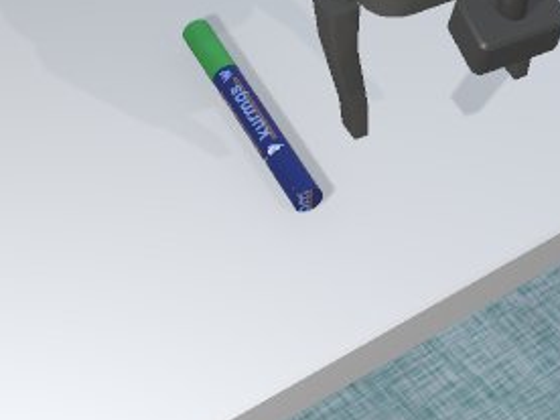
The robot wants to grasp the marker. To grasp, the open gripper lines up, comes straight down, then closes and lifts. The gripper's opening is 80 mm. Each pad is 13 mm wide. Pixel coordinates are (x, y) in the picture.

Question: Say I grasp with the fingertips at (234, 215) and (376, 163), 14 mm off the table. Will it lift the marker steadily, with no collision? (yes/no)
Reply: no
